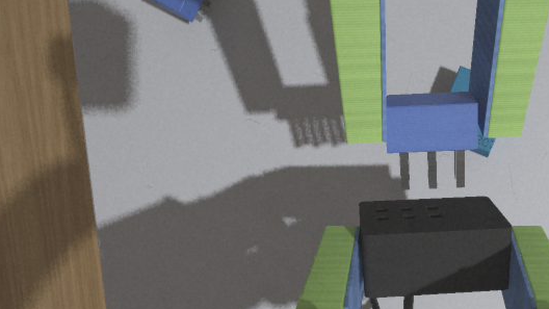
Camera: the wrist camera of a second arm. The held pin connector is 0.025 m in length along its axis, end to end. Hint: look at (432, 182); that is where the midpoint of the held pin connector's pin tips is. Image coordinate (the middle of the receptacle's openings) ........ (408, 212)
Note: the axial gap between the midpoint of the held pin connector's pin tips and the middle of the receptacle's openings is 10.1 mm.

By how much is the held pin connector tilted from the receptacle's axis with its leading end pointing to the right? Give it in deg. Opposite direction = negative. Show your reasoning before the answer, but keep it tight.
Leading end at (432, 182)
20 mm back along its center line: (430, 115)
If it were straight, that would be at (432, 114)
The difference has a component of 2.0 px to the left
At about 3.52 px/mm, that's 2.0 / 3.52 = 0.6 mm
Its rear end leans asin(0.6 / 20) = 2° that way, so its leading end points to the right
So: +2
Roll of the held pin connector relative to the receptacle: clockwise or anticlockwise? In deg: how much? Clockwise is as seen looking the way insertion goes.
clockwise, 7°
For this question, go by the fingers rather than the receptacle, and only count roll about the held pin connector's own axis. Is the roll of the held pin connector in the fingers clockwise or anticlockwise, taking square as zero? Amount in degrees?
clockwise, 7°
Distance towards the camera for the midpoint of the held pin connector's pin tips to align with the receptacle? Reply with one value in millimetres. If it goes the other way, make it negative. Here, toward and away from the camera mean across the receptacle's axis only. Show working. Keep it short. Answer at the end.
Leading end at (432, 182), receptacle at (408, 212)
Gap along the axis ≈ 10.1 mm
Pushed straight in, it lands at (432, 215)
Its miss has a component of 2.5 px nearer to the camera
Scale that way ≈ 1.02 px/mm
Offset = 2.5 / 1.02 = 2.5 mm
So: -2.5
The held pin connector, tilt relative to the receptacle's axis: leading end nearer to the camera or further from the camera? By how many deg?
further, 4°
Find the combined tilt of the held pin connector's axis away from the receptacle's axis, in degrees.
4°
